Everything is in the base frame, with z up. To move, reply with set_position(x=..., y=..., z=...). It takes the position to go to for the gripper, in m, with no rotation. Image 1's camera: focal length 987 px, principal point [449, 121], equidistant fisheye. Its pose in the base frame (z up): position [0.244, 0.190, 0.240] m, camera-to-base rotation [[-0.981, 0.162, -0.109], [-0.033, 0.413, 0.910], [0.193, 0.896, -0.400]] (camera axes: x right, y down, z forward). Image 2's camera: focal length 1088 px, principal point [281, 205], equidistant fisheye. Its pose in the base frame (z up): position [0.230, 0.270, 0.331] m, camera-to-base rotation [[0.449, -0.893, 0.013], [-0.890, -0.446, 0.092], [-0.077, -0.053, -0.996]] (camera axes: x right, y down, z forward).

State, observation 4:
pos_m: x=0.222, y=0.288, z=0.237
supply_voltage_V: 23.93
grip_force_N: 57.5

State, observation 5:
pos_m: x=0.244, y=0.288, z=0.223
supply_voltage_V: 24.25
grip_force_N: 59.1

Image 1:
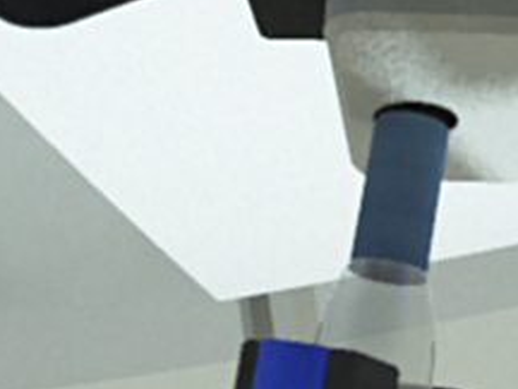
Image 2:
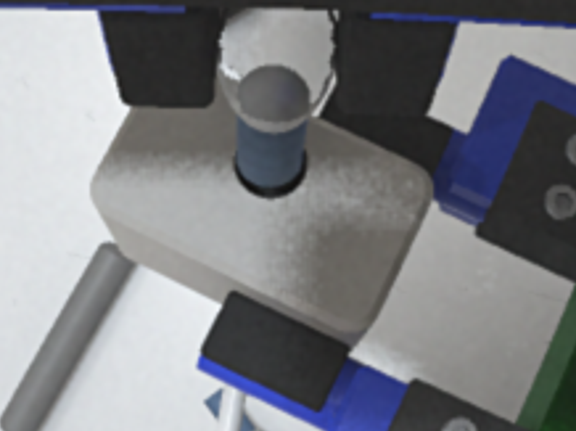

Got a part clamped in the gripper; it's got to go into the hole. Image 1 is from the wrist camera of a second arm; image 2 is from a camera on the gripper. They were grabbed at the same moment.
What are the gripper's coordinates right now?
x=0.244, y=0.288, z=0.223
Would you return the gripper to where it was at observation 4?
set_position(x=0.222, y=0.288, z=0.237)
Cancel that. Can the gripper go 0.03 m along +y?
set_position(x=0.244, y=0.318, z=0.223)
